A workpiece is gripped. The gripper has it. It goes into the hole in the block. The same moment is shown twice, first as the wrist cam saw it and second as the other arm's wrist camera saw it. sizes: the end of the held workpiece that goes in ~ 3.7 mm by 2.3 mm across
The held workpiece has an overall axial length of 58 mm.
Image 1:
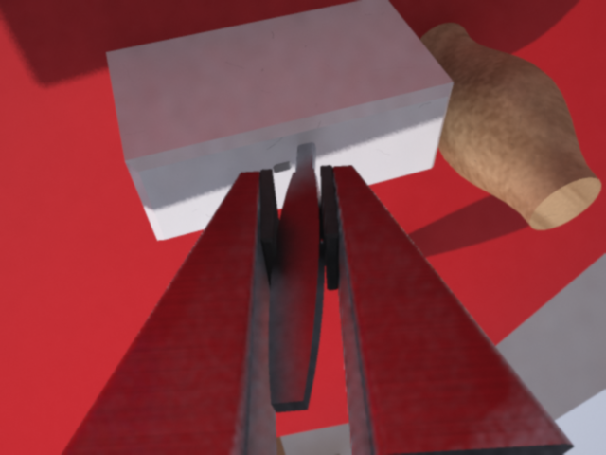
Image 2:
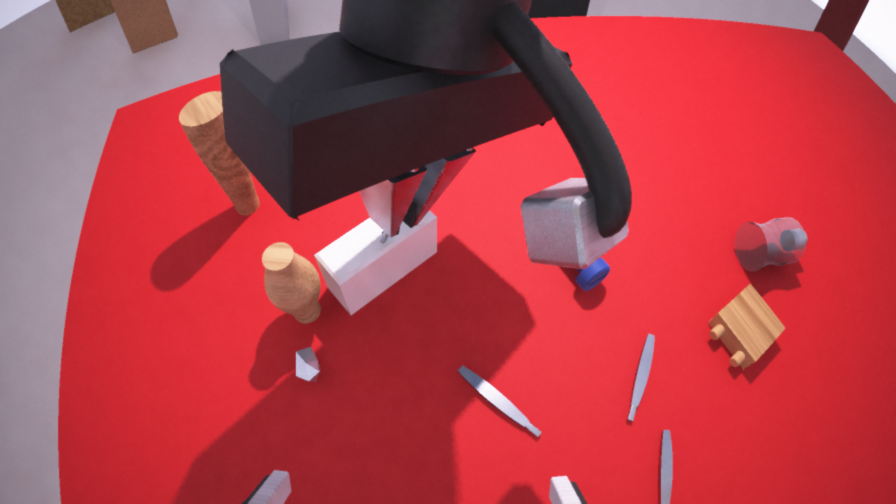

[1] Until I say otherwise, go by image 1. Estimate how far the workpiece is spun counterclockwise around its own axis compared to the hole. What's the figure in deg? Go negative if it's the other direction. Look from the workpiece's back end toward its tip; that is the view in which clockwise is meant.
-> +13
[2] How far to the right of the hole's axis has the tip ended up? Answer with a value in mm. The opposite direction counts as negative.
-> +6.4
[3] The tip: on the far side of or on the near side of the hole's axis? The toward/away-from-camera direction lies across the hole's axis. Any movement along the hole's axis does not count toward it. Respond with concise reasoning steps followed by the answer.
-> Image 1: tip at (307, 147), hole at (282, 167)
Image 2: tip at (382, 241), hole at (384, 232)
Let g be the gap along the axis, d the offset away from image 1's camera, and s the offset to the right in image 1
s ≈ 6.4 mm
In image 1 it looks -1.7 mm out along the axis: 0.74 g + 0.67 d - 0.03 s = -1.7
In image 2 it looks -1.8 mm across the axis (right is positive): -0.71 d - 0.71 s = -1.8
Solving: g = 1.5 mm, d = -3.9 mm
Answer: Near side
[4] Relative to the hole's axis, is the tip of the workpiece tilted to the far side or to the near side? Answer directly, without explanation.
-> Far side
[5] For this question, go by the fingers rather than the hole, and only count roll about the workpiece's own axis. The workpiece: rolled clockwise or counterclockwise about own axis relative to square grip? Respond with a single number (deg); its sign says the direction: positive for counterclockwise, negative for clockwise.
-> +12
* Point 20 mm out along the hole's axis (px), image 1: (312, 237)
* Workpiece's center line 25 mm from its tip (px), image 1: (301, 229)
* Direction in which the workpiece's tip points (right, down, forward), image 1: [0.04, -0.68, 0.74]
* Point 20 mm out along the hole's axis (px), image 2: (381, 210)
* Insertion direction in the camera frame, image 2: [-0.02, 0.55, 0.83]
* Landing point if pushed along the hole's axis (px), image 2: (383, 242)
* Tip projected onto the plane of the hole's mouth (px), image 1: (304, 143)
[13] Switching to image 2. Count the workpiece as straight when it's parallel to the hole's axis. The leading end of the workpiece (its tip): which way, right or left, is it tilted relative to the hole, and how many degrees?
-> Left, 23°
